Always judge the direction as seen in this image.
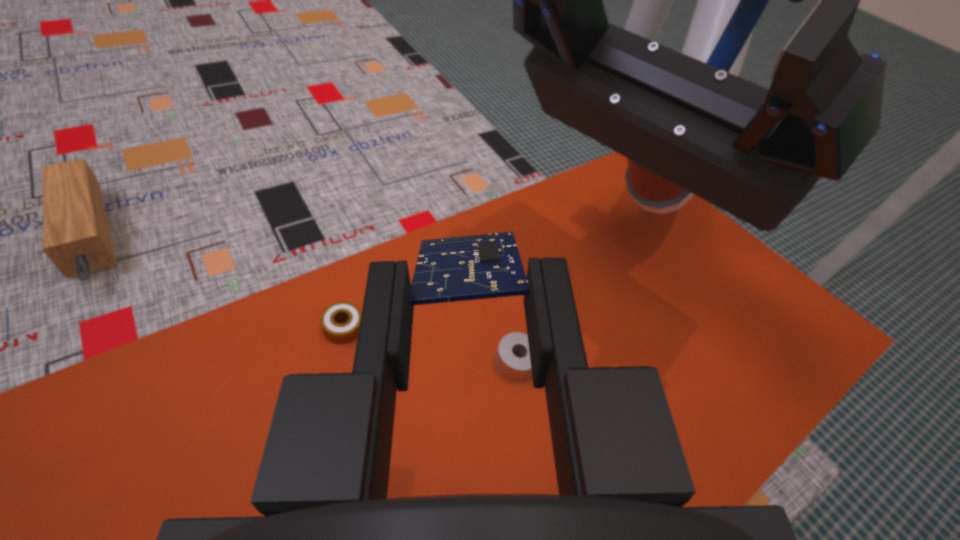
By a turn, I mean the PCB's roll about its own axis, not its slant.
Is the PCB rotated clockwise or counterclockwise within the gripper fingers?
counterclockwise
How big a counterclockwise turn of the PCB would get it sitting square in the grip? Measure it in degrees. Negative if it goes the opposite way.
-5
